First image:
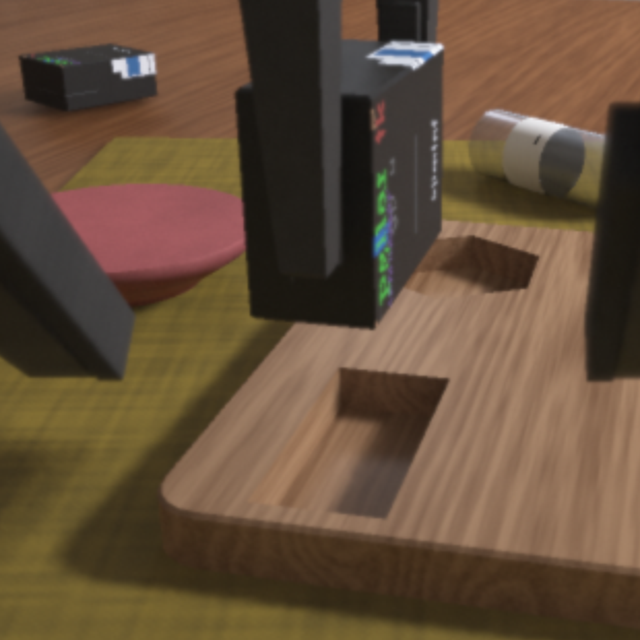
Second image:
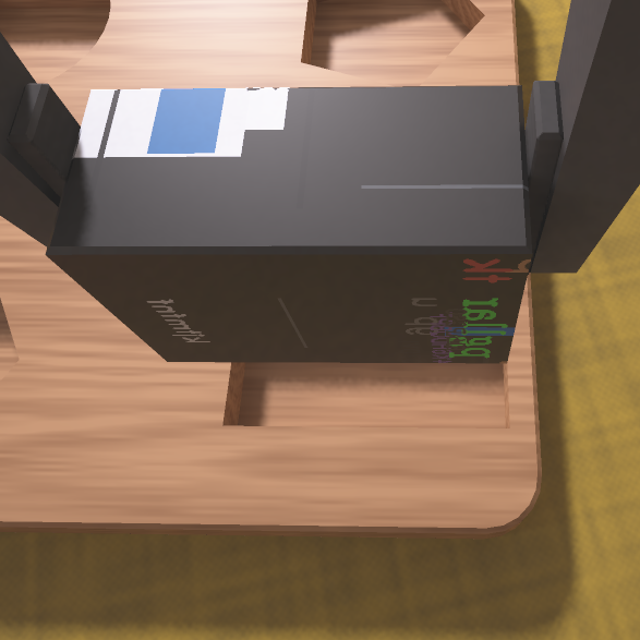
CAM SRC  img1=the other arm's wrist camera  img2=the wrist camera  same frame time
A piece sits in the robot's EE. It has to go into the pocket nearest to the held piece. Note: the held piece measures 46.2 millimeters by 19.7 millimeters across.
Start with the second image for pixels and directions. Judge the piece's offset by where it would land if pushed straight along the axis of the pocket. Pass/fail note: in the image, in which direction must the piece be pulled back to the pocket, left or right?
Right

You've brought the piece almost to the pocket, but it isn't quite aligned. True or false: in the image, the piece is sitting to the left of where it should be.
True

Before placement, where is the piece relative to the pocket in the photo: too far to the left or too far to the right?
It's too far to the left.
